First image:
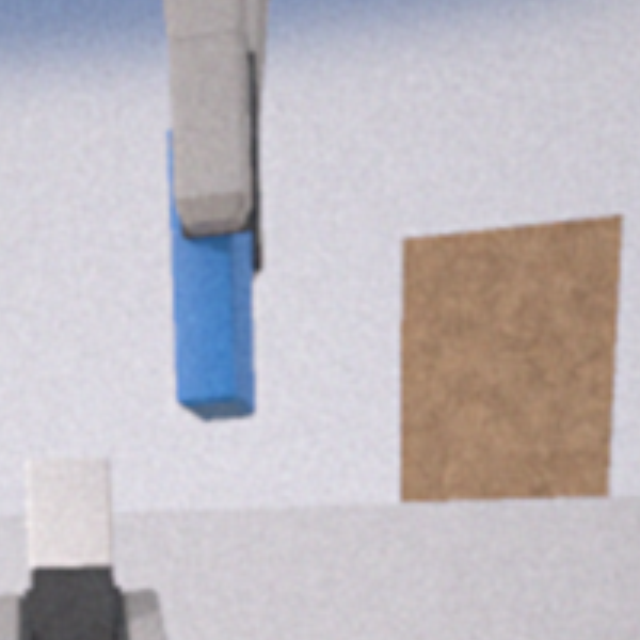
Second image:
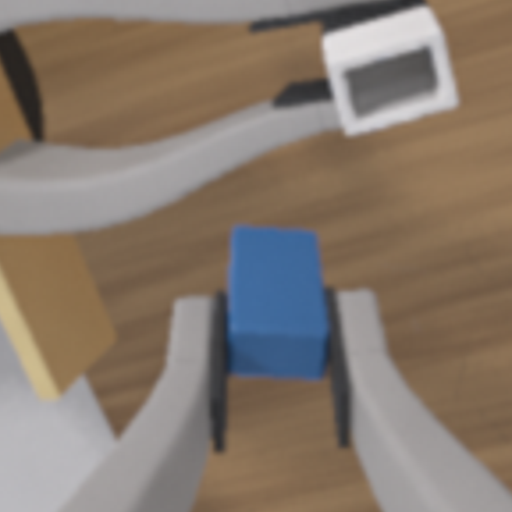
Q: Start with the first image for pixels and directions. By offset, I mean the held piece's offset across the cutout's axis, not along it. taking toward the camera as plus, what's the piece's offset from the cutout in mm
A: +20.9 mm
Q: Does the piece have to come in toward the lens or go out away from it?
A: out
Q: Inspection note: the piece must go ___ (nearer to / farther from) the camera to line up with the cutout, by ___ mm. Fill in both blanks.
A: Farther from, 20.9 mm
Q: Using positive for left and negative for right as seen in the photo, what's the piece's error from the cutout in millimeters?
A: -18.9 mm
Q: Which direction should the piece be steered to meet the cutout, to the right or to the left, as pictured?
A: It should be steered to the left.
